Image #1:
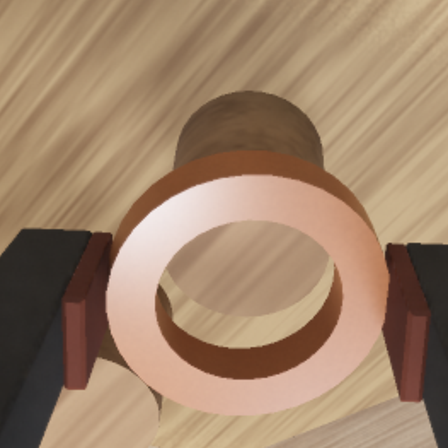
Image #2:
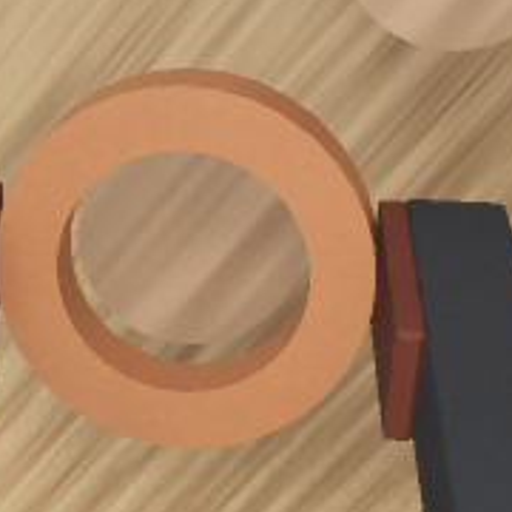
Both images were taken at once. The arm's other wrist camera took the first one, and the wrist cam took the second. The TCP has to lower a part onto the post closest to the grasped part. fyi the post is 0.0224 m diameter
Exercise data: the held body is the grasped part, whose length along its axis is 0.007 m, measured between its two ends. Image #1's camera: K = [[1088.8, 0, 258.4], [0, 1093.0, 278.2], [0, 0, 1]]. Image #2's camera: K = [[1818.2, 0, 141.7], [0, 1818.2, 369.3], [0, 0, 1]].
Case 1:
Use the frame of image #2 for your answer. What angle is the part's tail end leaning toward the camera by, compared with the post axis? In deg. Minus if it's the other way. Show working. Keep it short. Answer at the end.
If it were straight, the part would be seen about 16° from end-on
It's seen about 20° from end-on
Its tail end leans 20 - 16 = 4° away from the camera, so its leading end points toward the camera
So: -4
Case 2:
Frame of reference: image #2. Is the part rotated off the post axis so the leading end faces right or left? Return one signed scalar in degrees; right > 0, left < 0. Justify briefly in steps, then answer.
Leading end at (191, 249)
10 mm back along its center line: (178, 285)
If it were straight, that would be at (190, 280)
The difference has a component of 11.8 px left
At about 11.19 px/mm, that's 11.8 / 11.19 = 1.1 mm
Its tail end leans asin(1.1 / 10) = 6° that way, so its leading end points right
So: 6
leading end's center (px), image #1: (244, 273)
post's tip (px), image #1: (245, 248)
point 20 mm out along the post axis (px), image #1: (241, 341)
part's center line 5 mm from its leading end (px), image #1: (248, 294)
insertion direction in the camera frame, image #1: [0.01, -0.57, 0.82]
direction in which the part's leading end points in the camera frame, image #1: [-0.09, -0.52, 0.85]
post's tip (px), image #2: (192, 235)
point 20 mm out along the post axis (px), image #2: (189, 296)
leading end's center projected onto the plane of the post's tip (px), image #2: (192, 233)
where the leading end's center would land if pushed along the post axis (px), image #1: (245, 249)
